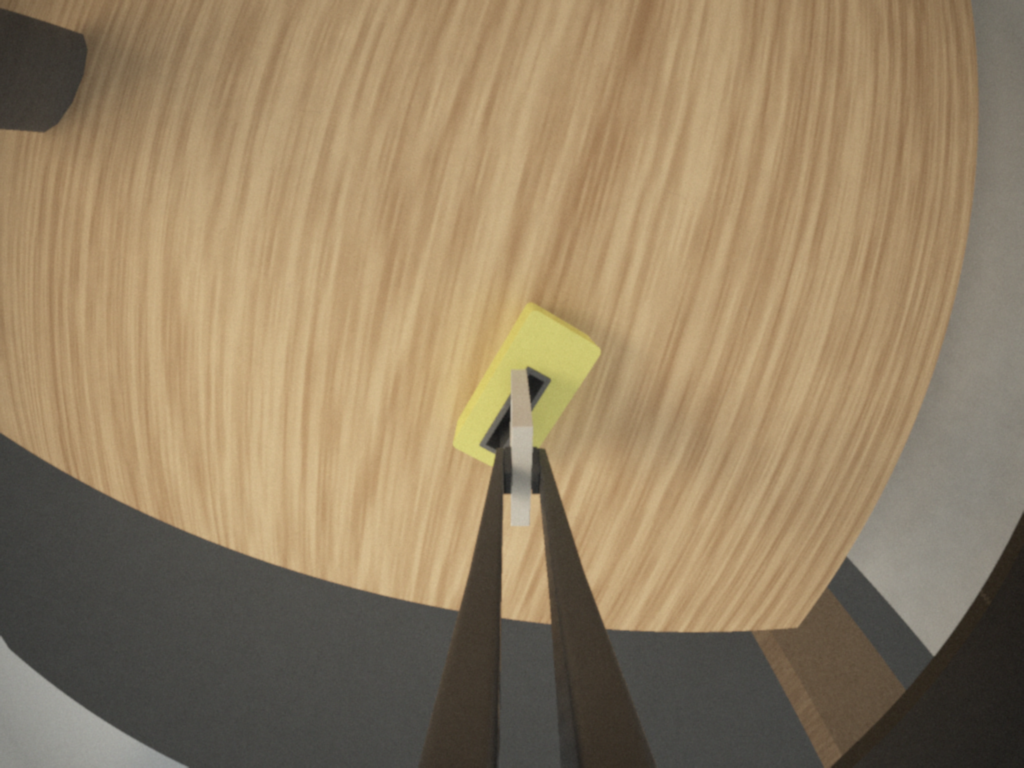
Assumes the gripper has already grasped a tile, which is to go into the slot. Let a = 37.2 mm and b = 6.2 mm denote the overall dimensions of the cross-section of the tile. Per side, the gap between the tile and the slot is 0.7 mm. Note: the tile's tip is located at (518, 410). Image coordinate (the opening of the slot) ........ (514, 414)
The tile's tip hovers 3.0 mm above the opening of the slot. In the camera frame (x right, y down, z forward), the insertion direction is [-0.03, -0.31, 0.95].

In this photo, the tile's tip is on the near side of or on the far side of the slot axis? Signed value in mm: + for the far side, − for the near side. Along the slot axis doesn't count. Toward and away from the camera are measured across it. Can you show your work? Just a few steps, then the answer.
Tip at (518, 410), slot at (514, 414)
Gap along the axis ≈ 3.0 mm
Pushed straight in, it lands at (517, 408)
Its miss has a component of 5.8 px to the near side
Scale that way ≈ 2.12 px/mm
Offset = 5.8 / 2.12 = 2.7 mm
Final answer: -2.7
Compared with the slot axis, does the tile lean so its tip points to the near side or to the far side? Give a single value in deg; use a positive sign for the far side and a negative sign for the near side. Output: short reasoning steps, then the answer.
If it were straight, the tile would be seen about 22° from end-on
It's seen about 23° from end-on
Its tail end leans 23 - 22 = 1° to the far side, so its tip points to the near side
Final answer: -1
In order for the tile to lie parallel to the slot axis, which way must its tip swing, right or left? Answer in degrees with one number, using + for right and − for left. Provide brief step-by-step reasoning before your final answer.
Tip at (518, 410)
50 mm back along its center line: (521, 469)
If it were straight, that would be at (524, 466)
The difference has a component of 3.8 px left
At about 3.04 px/mm, that's 3.8 / 3.04 = 1.2 mm
Its tail end leans asin(1.2 / 50) = 1° that way, so its tip points right
Final answer: -1
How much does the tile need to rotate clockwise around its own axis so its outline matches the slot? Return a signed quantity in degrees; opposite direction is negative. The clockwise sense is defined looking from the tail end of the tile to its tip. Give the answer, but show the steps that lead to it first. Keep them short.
Across its tip, its midline runs from (510, 410) to (525, 410)
Matched to the slot, that would run from (511, 407) to (524, 413)
So it's rolled about 30° counterclockwise
Final answer: 30
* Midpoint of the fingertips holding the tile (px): (520, 457)
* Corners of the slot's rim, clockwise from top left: (529, 373), (544, 382), (500, 452), (485, 444)
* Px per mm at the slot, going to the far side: 2.1
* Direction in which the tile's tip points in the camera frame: [-0.01, -0.33, 0.94]
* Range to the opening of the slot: 19.7 cm
